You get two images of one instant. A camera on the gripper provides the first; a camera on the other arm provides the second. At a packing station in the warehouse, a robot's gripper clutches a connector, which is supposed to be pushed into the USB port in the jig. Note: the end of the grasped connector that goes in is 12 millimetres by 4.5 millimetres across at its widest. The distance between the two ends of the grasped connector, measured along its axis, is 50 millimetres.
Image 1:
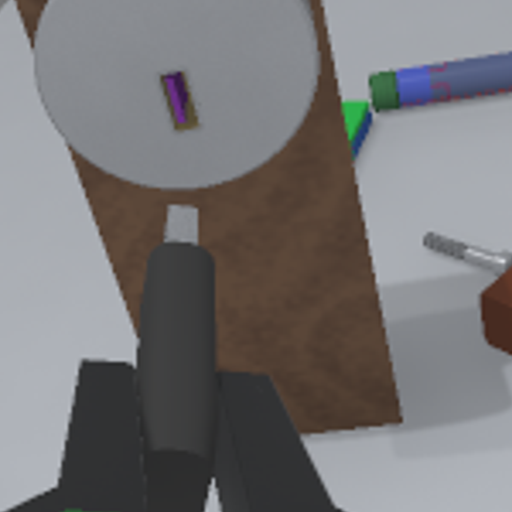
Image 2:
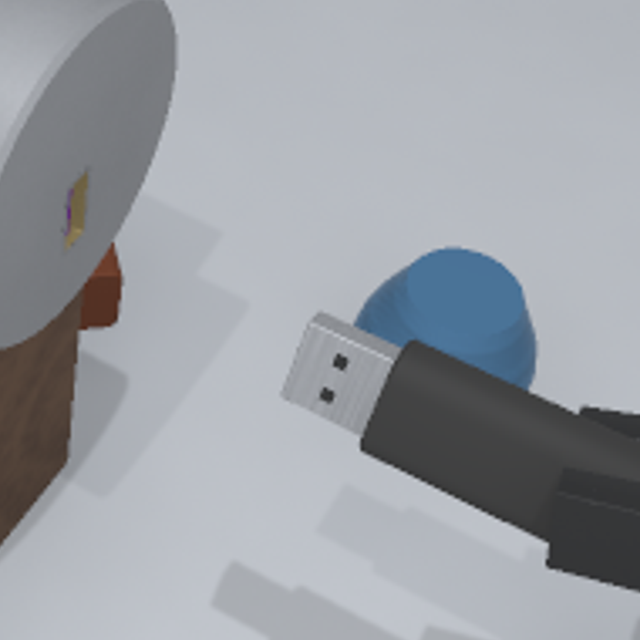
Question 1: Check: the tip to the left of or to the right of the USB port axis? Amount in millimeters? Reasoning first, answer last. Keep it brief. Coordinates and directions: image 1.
Tip at [178, 236], USB port at [179, 102]
Gap along the axis ≈ 35.2 mm
Pushed straight in, it lands at [187, 127]
Its miss has a component of 9.8 px to the right
Scale that way ≈ 5.31 px/mm
Offset = 9.8 / 5.31 = 1.8 mm
Final answer: 1.8 mm right
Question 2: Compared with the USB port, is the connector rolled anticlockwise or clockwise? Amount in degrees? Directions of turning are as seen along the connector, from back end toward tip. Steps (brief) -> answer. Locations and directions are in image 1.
Across its tip, its midline runs from [164, 234] to [192, 238]
Matched to the USB port, that would run from [164, 239] to [192, 233]
So it's rolled about 22° clockwise
Final answer: 22° clockwise
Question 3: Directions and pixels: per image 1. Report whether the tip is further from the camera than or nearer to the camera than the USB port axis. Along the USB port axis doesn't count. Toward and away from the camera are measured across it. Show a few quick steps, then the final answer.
Image 1: tip at [178, 236], USB port at [179, 102]
Image 2: tip at [299, 353], USB port at [76, 211]
Let g be the gap along the axis, d the offset away from image 1's camera, and s the offset to the right in image 1
s ≈ 1.8 mm
In image 1 it looks 21.2 mm out along the axis: 0.47 g + 0.88 d - 0.01 s = 21.2
In image 2 it looks 34.6 mm out along the axis: 0.94 g + 0.18 d + 0.29 s = 34.6
Solving: g = 35.2 mm, d = 5.3 mm
Final answer: further
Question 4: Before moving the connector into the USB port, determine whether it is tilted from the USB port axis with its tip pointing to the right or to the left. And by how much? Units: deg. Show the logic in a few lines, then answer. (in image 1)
Tip at [178, 236]
50 mm back along its center line: [170, 491]
If it were straight, that would be at [157, 493]
The difference has a component of 13.0 px to the right
At about 8.81 px/mm, that's 13.0 / 8.81 = 1.5 mm
Its back end leans asin(1.5 / 50) = 2° that way, so its tip points to the left
Final answer: 2° left
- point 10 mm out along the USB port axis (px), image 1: [177, 128]
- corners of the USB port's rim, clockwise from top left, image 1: [158, 75], [184, 70], [200, 127], [175, 132]
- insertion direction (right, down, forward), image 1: [0.12, -0.53, 0.84]
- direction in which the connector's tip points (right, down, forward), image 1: [0.09, -0.52, 0.85]
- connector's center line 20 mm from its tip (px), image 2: [442, 421]
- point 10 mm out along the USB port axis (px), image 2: [138, 242]
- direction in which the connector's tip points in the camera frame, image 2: [-0.84, -0.42, 0.35]
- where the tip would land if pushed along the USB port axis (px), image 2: [74, 239]
